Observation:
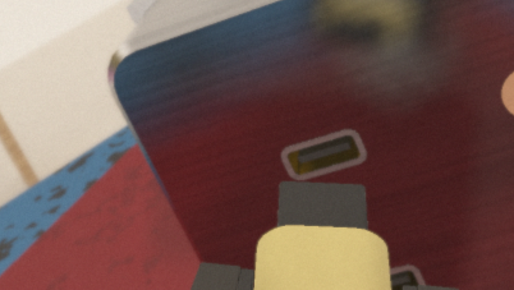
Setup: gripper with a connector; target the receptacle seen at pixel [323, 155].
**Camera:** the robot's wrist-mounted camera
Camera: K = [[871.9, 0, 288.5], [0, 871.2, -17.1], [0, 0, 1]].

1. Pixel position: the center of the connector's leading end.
(321, 192)
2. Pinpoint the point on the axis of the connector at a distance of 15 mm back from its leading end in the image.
(322, 279)
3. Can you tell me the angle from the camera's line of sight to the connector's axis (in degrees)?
45°
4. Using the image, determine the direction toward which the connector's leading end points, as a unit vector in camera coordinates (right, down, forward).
[0.03, -0.52, 0.85]
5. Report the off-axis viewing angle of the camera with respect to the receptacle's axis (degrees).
32°
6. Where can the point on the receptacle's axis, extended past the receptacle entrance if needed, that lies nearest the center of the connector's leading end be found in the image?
(304, 255)
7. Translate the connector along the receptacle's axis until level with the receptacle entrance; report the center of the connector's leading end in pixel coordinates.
(338, 100)
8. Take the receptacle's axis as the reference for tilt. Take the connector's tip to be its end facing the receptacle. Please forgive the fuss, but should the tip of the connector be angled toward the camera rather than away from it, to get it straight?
No
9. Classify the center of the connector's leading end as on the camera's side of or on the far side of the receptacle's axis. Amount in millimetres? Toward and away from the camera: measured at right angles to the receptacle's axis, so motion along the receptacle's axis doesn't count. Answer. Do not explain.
Camera's side, 11.2 mm
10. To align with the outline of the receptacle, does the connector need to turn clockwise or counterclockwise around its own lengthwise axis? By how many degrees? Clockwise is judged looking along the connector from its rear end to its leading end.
Counterclockwise, 26°
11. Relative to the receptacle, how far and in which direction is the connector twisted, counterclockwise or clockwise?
It's twisted 26° clockwise.
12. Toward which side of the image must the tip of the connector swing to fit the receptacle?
Right
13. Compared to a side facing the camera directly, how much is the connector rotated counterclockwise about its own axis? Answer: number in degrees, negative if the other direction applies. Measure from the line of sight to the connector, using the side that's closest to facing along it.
-3
